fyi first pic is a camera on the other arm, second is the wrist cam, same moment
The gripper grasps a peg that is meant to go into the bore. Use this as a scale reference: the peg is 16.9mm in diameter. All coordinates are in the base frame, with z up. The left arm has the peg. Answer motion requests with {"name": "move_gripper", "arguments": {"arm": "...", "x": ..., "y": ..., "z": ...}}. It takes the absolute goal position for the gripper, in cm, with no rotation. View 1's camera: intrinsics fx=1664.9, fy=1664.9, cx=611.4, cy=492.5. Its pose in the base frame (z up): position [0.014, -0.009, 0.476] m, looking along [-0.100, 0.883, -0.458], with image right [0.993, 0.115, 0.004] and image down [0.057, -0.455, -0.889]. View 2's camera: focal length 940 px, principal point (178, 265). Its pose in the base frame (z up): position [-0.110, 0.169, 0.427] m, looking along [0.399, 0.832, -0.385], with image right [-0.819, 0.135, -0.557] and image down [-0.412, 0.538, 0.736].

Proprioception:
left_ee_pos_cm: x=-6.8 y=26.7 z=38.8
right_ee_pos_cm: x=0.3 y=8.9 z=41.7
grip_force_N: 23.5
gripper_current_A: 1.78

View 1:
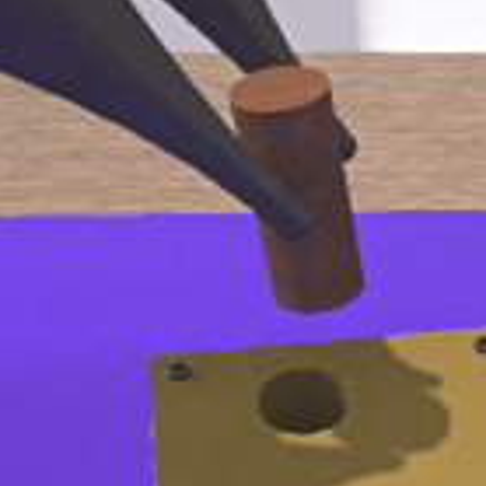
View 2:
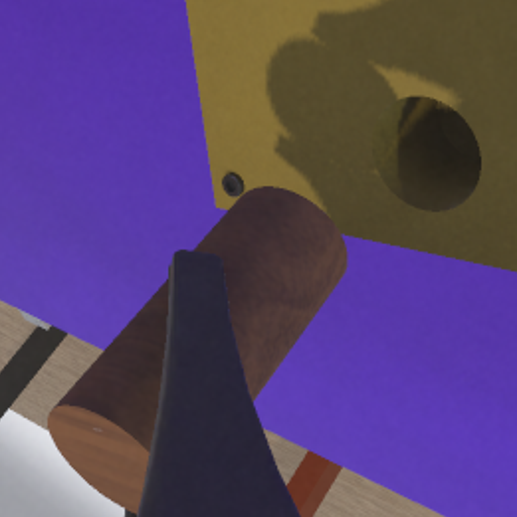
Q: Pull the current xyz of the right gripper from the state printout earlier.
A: x=0.3 y=8.9 z=41.7

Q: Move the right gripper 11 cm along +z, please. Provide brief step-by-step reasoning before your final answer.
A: Now at x=0.3 y=8.9 z=41.7
Move by x=0.0 y=0.0 z=11.0
x: 0.3 + 0.0 = 0.3
y: 8.9 + 0.0 = 8.9
z: 41.7 + 11.0 = 52.7
Final answer: {"name": "move_gripper", "arguments": {"arm": "right", "x": 0.3, "y": 8.9, "z": 52.7}}
